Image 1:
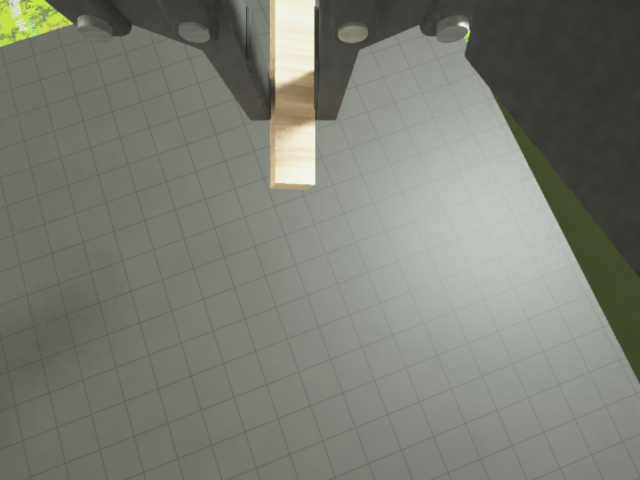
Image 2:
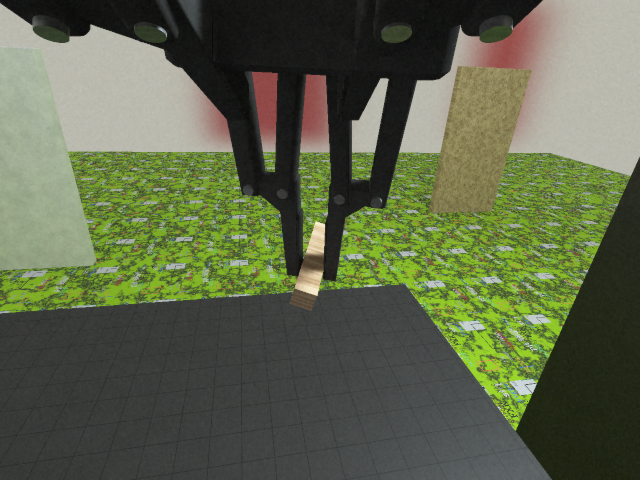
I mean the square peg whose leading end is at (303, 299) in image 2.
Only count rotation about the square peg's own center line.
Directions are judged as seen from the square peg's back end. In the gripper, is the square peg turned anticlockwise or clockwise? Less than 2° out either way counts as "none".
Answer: anticlockwise
